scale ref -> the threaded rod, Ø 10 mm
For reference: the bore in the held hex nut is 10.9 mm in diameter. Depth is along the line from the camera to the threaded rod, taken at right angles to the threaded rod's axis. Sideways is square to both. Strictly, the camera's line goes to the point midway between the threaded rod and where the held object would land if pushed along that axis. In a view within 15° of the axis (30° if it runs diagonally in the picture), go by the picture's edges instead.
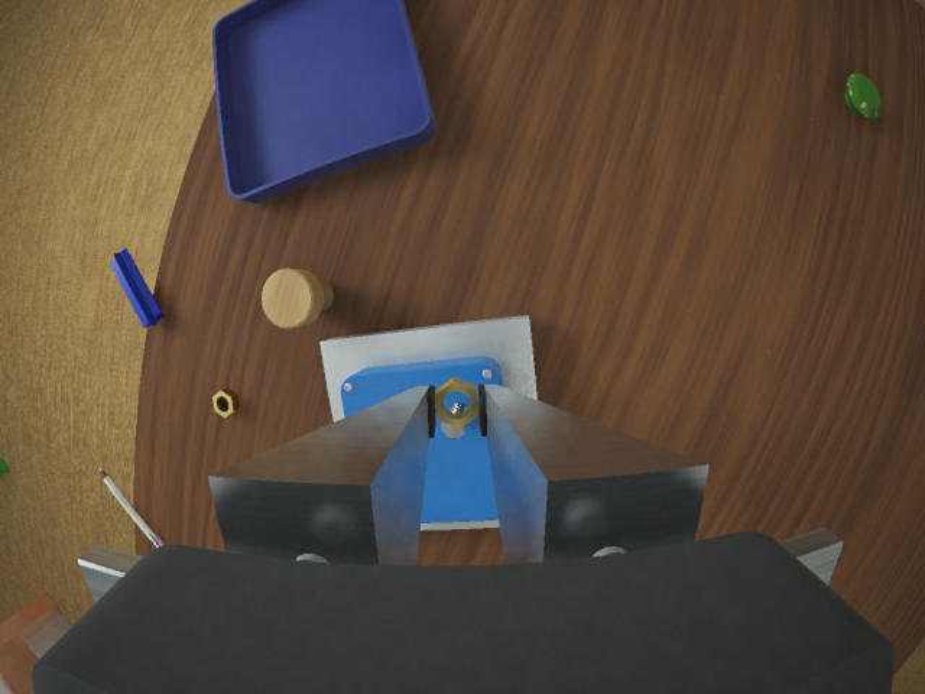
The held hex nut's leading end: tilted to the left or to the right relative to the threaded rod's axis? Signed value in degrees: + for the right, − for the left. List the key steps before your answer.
Leading end at [456, 399]
10 mm back along its center line: [457, 406]
If it were straight, that would be at [453, 406]
The difference has a component of 3.4 px to the right
At about 2.7 px/mm, that's 3.4 / 2.7 = 1.3 mm
Its back end leans asin(1.3 / 10) = 7° that way, so its leading end points to the left
Answer: -7
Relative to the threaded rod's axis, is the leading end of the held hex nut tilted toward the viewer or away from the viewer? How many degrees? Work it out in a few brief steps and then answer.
Leading end at [456, 399]
10 mm back along its center line: [457, 406]
If it were straight, that would be at [453, 406]
The difference has a component of 1.5 px toward the viewer
At about 2.57 px/mm, that's 1.5 / 2.57 = 0.6 mm
Its back end leans asin(0.6 / 10) = 3° that way, so its leading end points away from the viewer
Answer: 3 degrees away
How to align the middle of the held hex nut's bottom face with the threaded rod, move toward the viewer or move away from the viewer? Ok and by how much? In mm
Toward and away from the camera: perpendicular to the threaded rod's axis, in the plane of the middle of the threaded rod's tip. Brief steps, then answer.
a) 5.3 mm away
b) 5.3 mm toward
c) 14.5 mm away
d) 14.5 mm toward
Leading end at [456, 399], threaded rod at [452, 428]
Gap along the axis ≈ 8.3 mm
Pushed straight on, it lands at [459, 394]
Its miss has a component of 33.3 px toward the viewer
Scale that way ≈ 2.29 px/mm
Offset = 33.3 / 2.29 = 14.5 mm
Answer: c
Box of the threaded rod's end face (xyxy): [441, 417, 464, 438]
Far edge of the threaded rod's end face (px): [448, 437]
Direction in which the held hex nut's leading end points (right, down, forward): [-0.02, -0.14, 0.99]
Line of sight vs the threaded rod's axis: 20 degrees
